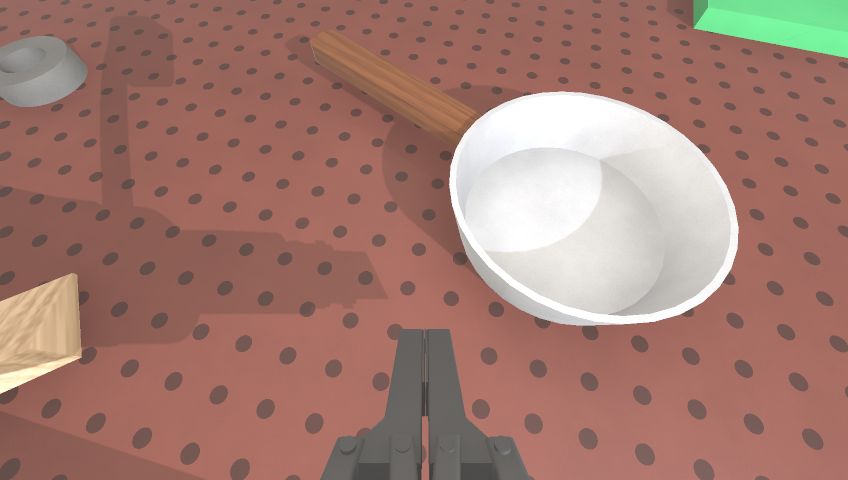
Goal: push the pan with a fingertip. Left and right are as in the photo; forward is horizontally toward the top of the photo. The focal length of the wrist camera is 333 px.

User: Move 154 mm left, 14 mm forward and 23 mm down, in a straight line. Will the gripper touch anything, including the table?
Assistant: No.

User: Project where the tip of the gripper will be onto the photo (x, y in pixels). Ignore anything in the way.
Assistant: (124, 326)

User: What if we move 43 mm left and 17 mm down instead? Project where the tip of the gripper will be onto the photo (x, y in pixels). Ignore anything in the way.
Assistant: (335, 352)

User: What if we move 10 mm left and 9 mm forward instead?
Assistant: (403, 323)

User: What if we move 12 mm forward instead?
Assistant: (425, 318)

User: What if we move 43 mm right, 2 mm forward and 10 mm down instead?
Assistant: (519, 345)

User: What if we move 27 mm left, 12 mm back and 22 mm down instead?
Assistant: (367, 381)
